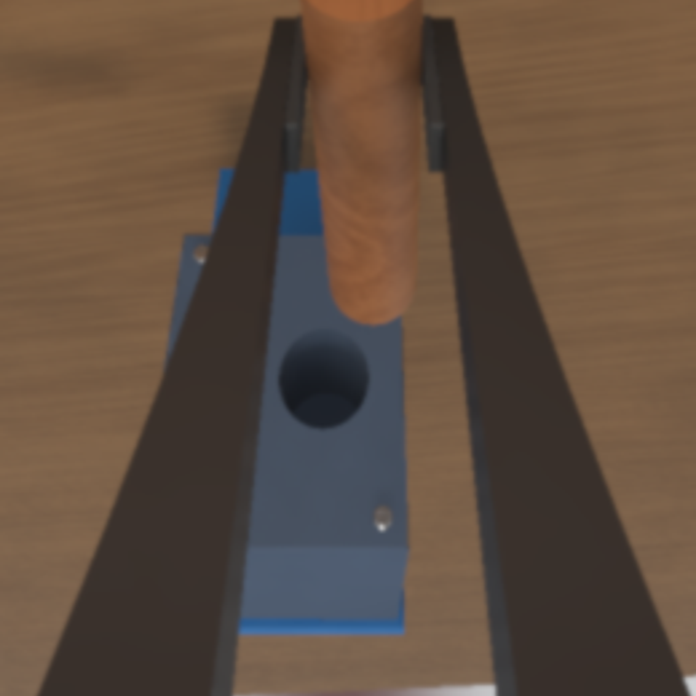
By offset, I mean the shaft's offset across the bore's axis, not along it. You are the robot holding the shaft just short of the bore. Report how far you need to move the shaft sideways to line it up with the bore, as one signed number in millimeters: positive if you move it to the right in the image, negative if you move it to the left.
-11.1 mm

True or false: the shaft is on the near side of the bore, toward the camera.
False

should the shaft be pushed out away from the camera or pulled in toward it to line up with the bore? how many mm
pulled in toward the camera, 9.4 mm

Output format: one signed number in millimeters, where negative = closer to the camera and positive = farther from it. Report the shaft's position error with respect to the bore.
9.4

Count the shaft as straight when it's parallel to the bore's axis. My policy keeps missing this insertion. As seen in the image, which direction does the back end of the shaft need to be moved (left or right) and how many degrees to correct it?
Right, 2 degrees
